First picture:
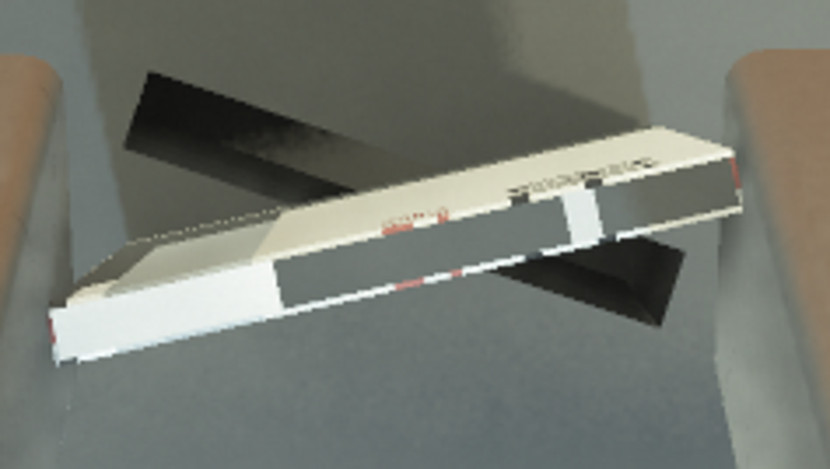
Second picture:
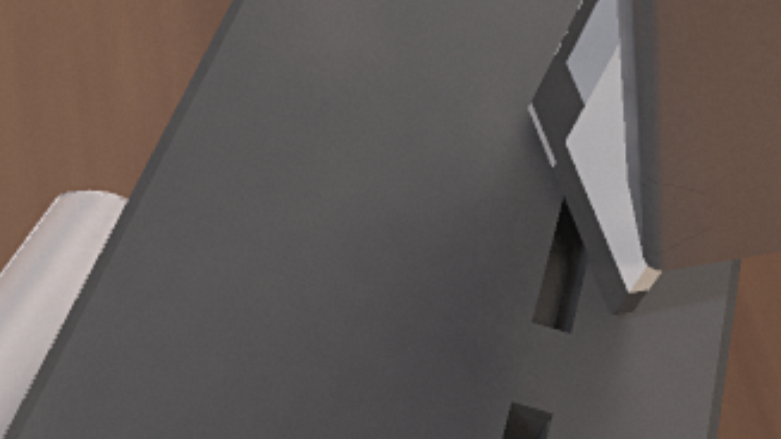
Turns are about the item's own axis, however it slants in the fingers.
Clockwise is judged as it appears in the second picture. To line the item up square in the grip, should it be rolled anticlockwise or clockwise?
Clockwise
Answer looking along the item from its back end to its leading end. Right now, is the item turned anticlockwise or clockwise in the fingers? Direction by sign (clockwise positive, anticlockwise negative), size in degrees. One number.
-12
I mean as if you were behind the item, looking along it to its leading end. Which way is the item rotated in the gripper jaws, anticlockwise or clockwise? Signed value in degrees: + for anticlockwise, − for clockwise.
12
